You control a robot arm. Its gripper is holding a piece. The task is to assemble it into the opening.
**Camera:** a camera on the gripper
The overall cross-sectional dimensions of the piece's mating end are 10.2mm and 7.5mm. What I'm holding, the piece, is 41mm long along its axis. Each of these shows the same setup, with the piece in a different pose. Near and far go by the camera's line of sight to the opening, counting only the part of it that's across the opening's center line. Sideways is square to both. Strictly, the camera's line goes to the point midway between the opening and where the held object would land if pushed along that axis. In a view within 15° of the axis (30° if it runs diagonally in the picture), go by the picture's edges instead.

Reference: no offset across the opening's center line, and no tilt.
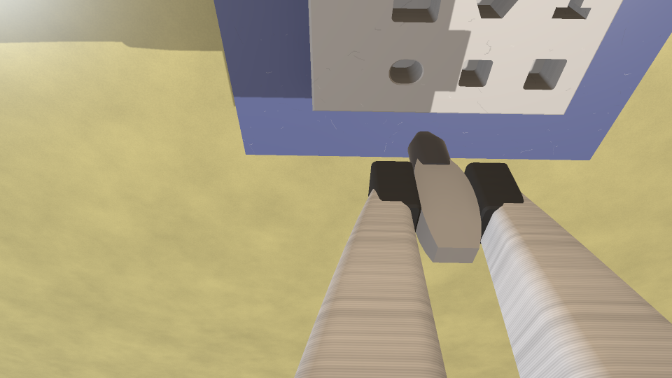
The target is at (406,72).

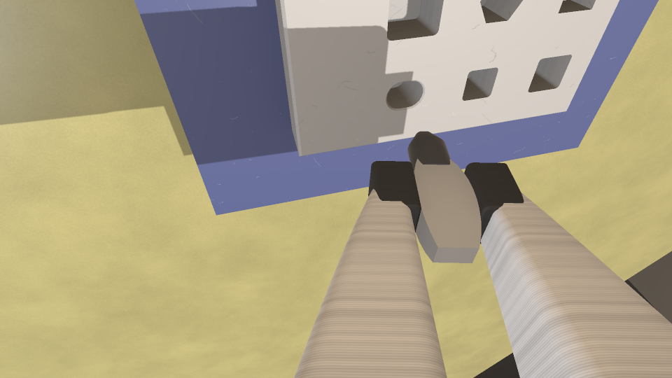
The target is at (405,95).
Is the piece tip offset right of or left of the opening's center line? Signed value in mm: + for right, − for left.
-2.7
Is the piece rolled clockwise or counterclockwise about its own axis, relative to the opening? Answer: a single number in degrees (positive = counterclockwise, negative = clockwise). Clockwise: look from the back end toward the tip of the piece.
-2
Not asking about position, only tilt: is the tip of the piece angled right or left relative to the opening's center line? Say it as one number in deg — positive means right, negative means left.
12
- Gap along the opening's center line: 15.3 mm

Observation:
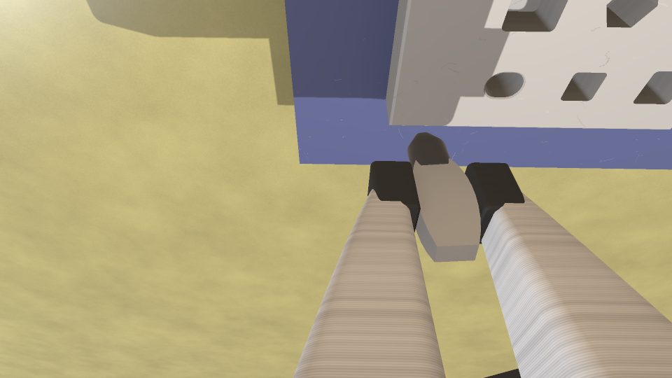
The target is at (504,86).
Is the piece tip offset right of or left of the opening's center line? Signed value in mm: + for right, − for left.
-26.0
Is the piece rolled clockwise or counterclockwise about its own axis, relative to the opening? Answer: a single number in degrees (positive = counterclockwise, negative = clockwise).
6
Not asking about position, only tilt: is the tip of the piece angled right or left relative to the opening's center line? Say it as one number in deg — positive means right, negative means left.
-3
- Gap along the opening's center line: 21.3 mm

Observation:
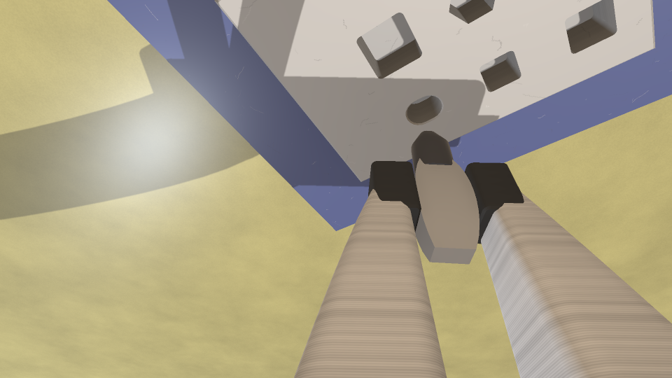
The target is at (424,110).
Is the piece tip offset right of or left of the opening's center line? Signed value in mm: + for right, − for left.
-1.1
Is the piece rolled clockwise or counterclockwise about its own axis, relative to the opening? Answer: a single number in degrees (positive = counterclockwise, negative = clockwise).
-34
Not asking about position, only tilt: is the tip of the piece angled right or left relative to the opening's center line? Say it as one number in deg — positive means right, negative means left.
2
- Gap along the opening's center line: 20.2 mm

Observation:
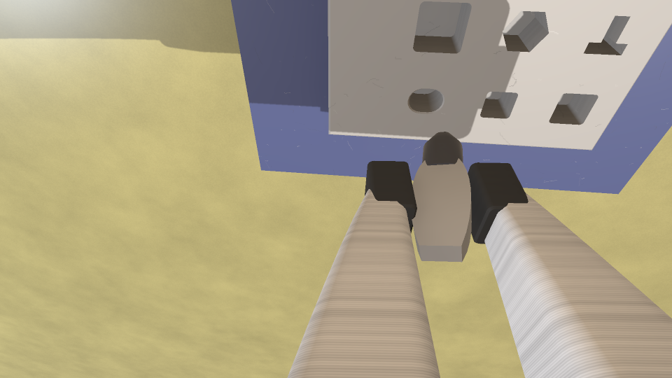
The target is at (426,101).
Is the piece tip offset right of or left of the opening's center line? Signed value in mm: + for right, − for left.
2.9
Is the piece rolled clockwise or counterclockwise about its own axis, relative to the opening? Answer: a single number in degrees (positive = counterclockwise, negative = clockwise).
15
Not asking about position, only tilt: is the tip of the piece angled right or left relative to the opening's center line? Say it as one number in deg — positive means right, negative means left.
7
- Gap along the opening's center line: 28.3 mm
